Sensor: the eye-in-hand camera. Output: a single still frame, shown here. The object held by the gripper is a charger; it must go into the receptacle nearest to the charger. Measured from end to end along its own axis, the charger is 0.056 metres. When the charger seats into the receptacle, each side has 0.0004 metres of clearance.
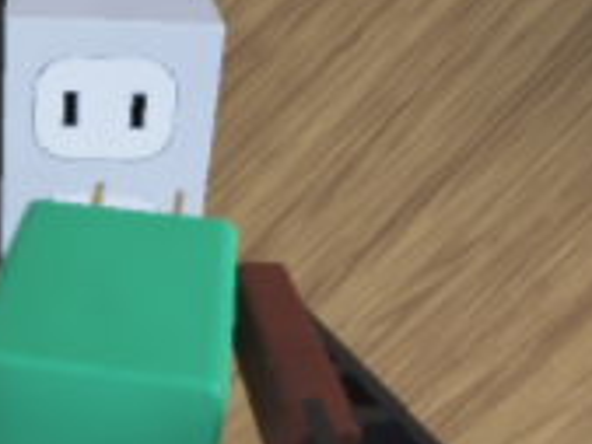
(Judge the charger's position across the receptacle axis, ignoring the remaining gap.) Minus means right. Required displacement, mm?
3 mm
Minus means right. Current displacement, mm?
-3 mm
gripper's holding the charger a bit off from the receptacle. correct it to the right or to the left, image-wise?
to the left
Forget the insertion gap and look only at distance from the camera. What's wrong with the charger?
Too far from the camera.
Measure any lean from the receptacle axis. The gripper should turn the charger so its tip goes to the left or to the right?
So the tip goes to the left.
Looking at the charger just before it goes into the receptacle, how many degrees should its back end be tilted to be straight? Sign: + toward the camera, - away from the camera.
-6°
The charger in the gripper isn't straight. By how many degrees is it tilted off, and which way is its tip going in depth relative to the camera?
6°, tip away from the camera
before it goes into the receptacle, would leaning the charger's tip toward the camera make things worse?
no
